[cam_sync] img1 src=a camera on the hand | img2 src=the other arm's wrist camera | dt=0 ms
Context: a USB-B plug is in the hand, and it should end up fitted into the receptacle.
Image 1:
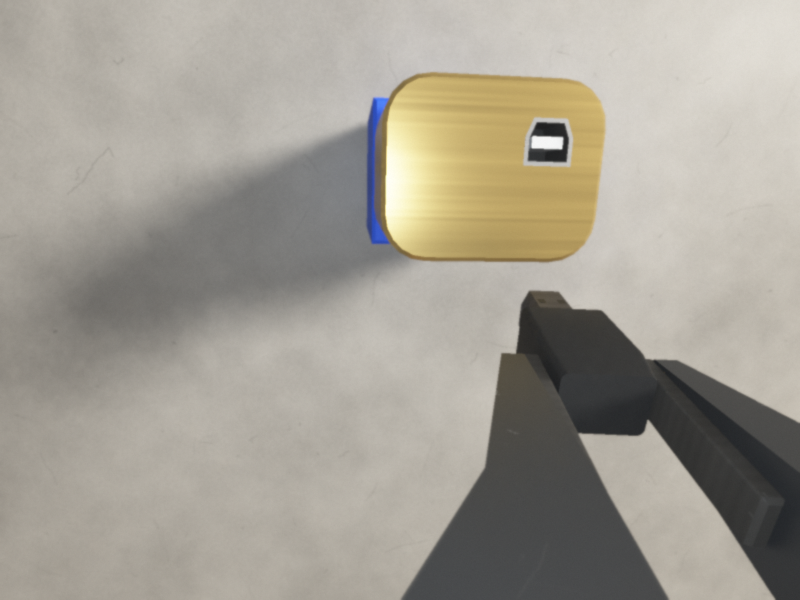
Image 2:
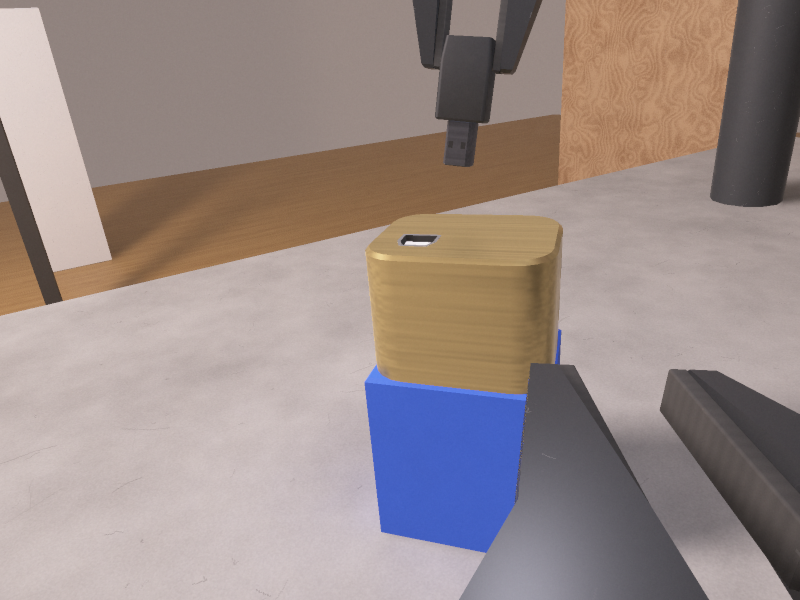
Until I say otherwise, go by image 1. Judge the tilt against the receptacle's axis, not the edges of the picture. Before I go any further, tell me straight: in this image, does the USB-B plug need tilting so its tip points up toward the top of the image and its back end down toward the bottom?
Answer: No

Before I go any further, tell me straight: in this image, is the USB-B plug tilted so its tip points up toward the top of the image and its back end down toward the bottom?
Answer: Yes

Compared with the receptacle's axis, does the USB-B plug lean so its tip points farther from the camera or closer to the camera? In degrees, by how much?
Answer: Farther, 5°
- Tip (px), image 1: (541, 308)
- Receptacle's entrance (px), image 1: (548, 142)
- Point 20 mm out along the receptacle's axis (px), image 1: (597, 132)
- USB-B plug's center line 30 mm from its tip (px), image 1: (595, 392)
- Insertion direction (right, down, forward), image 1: [-0.09, -0.23, 0.97]
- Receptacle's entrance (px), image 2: (417, 240)
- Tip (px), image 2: (457, 165)
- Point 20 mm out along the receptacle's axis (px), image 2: (412, 158)
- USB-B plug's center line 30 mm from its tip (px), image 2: (470, 51)
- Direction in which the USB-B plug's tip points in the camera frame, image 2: [-0.09, 0.95, 0.31]
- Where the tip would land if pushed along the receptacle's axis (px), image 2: (458, 206)
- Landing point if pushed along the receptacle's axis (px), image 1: (520, 294)

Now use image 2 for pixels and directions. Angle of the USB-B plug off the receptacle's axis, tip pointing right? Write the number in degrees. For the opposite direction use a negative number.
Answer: -9

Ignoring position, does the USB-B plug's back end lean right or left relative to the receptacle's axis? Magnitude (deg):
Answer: Right, 9°
